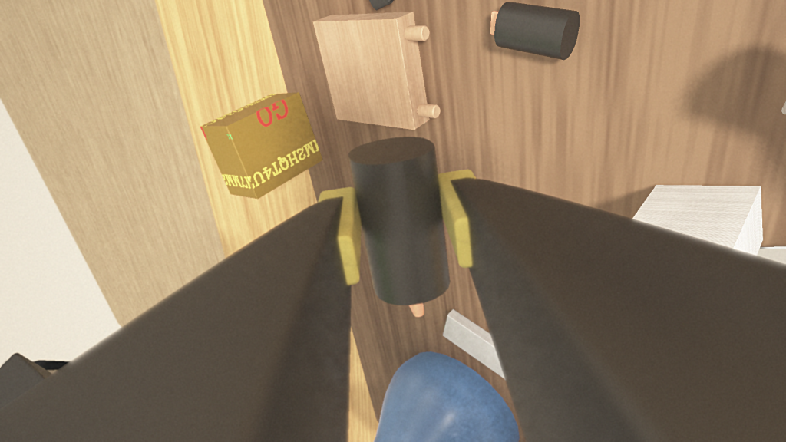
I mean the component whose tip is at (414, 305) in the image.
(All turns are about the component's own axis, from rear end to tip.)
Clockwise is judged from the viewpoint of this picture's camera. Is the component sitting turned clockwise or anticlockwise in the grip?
Anticlockwise

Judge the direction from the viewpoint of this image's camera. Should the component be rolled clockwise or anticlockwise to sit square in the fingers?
Clockwise

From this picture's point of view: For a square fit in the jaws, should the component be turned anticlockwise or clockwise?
Clockwise

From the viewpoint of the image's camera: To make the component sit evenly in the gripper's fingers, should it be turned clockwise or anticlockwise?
Clockwise
